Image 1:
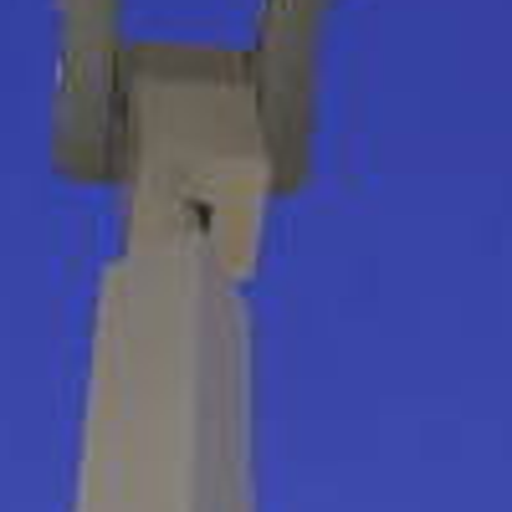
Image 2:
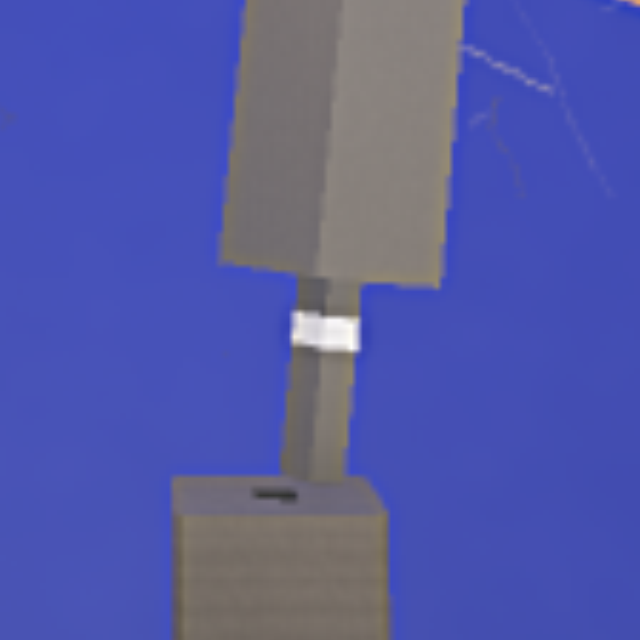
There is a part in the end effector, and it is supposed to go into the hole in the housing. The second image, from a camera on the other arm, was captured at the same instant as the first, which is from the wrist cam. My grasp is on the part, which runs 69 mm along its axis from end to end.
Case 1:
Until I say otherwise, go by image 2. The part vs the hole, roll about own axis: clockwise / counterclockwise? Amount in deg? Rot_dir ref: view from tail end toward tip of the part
Hard to tell from this view: somewhere between 23.0° counterclockwise and 59.0° counterclockwise. I'd look again from closer, or from another side.
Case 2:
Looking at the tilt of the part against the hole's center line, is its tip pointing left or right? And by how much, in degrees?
Left, 6.1°
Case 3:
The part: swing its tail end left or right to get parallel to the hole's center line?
Left
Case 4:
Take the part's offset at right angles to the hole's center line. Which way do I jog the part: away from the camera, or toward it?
away
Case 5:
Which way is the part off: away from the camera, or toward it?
toward
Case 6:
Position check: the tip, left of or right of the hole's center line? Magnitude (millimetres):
Right, 2.3 mm
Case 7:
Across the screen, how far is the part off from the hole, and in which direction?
2.3 mm to the right
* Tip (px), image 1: (181, 207)
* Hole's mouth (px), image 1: (197, 218)
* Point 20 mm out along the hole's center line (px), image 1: (215, 344)
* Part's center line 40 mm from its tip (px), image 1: (166, 490)
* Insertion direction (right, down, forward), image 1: [-0.01, -0.40, 0.92]
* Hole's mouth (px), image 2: (275, 494)
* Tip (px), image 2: (309, 478)
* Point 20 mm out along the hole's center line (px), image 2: (272, 194)
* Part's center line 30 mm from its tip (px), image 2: (350, 30)
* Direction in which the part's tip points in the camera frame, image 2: [-0.11, 0.98, -0.16]
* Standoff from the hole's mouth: 1.4 mm
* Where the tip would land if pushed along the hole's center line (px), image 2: (309, 500)
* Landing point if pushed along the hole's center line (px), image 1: (179, 199)
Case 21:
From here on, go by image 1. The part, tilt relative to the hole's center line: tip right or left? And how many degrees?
Right, 6.2°
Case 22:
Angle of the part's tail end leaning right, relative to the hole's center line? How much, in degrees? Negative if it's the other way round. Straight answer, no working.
-6.2
